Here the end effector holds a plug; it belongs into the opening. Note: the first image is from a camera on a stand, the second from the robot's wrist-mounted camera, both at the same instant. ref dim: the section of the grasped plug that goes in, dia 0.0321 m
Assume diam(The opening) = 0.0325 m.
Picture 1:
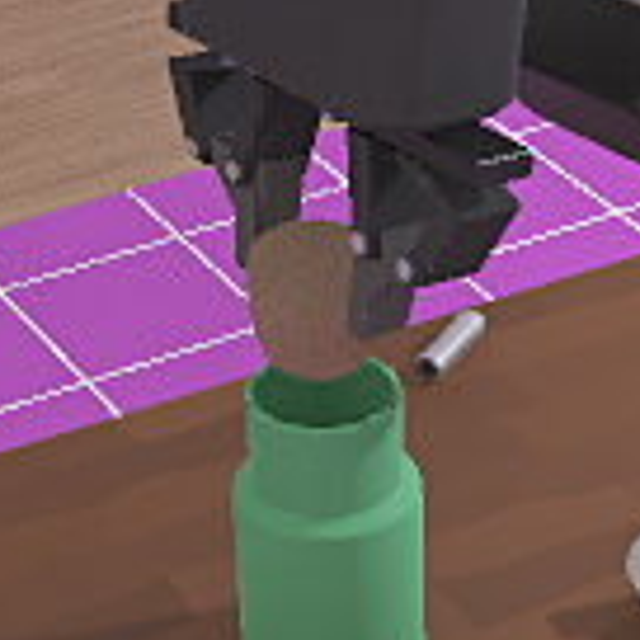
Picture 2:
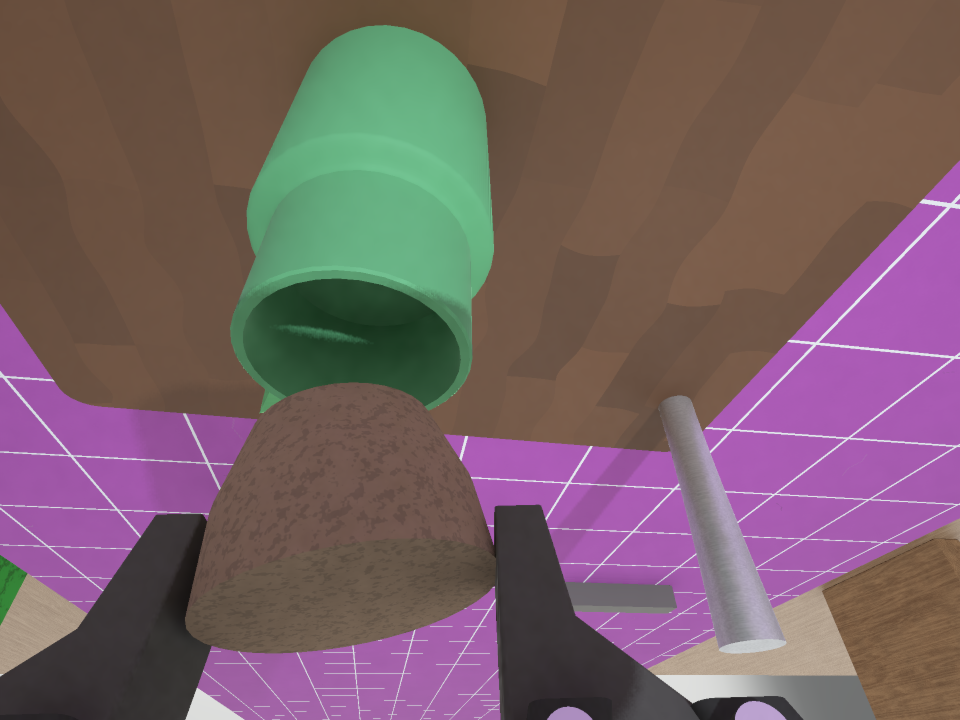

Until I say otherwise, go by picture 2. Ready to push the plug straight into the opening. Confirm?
Not yet. Swing the plug's tail end 10.4 degrees left and 3.5 degrees away from the camera, pivoting on its leading end. Shift the plug 0.0006 m left and 0.0019 m toward the camera. Then slide it straight in.
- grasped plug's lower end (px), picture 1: [314, 344]
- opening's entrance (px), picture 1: [323, 389]
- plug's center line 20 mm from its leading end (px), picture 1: [322, 275]
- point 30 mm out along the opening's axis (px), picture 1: [318, 276]
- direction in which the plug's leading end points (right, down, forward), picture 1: [-0.10, 0.69, 0.71]
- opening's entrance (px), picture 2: [355, 358]
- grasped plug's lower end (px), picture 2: [345, 438]
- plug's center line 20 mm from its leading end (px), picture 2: [354, 582]
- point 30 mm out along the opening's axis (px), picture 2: [321, 555]
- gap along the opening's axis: 0.0129 m
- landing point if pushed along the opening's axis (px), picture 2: [357, 367]
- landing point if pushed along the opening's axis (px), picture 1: [316, 392]
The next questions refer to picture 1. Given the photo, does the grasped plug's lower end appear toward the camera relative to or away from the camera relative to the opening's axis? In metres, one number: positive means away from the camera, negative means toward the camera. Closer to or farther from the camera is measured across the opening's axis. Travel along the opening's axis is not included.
-0.0013
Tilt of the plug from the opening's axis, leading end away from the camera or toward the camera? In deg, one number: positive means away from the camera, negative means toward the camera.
8.5
